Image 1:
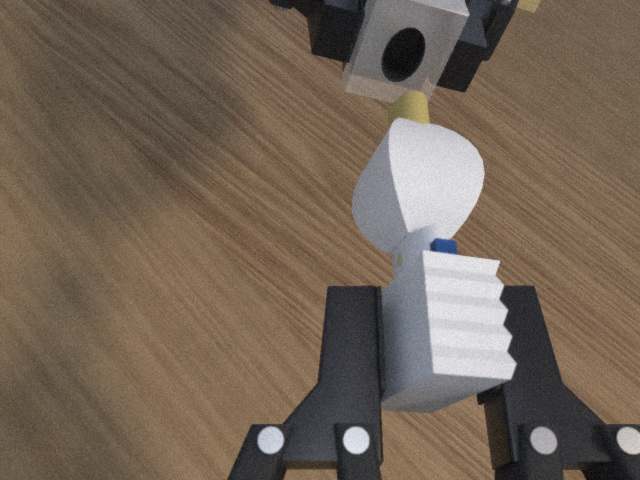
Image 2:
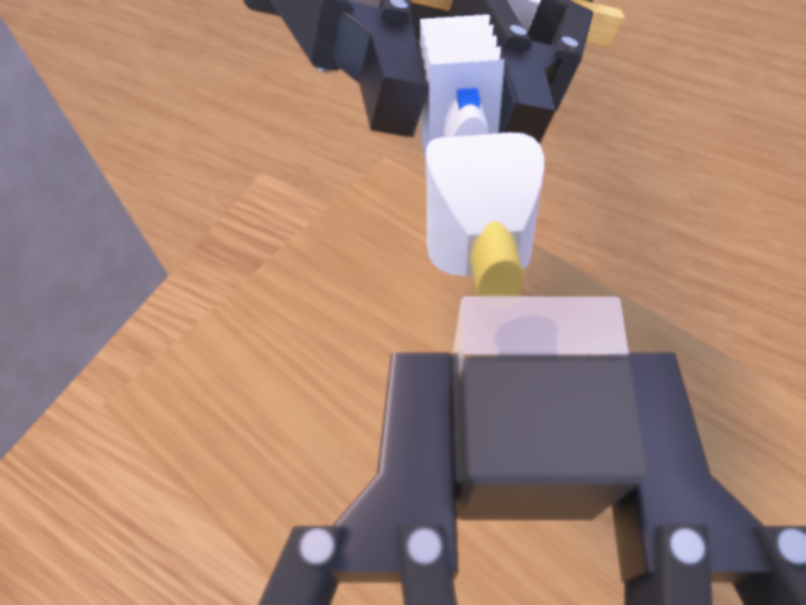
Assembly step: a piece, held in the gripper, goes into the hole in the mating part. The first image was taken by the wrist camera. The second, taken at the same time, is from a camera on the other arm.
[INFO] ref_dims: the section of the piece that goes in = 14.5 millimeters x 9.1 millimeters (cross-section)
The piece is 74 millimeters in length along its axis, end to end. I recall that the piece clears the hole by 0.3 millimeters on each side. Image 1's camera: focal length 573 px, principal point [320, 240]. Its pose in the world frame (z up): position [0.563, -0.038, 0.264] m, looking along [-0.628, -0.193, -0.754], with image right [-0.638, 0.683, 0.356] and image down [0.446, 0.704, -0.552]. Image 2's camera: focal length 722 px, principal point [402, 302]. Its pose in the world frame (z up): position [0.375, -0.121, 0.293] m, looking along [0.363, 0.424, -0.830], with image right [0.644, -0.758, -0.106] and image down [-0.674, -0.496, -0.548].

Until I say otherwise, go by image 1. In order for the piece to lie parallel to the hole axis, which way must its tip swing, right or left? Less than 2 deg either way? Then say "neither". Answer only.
Left
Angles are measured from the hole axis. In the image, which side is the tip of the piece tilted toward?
Right
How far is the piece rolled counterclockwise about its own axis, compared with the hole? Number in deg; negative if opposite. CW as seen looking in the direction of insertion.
-1
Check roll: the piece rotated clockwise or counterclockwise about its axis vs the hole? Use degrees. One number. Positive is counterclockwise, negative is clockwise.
-1
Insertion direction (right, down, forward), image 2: [0.00, 0.89, -0.45]
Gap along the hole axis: 13.6 mm
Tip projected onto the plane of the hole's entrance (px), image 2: [505, 351]
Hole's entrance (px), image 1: [403, 55]
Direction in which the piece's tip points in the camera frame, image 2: [0.08, 0.74, -0.67]
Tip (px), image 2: [500, 286]
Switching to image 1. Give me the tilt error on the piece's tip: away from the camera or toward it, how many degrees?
Toward the camera, 16°
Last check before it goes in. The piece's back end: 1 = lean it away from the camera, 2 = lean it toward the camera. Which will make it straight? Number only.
2
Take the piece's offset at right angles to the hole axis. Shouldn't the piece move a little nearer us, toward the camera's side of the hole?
Yes
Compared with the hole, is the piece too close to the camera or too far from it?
Too far
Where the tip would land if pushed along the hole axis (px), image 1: [402, 80]
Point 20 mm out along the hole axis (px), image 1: [410, 97]
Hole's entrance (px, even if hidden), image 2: [525, 335]
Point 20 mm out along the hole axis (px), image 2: [517, 237]
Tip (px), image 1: [407, 108]
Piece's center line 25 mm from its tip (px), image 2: [480, 201]
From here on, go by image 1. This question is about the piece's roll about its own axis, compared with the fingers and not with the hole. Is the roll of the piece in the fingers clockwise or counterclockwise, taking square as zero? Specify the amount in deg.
17 deg clockwise
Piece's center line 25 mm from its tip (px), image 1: [414, 189]
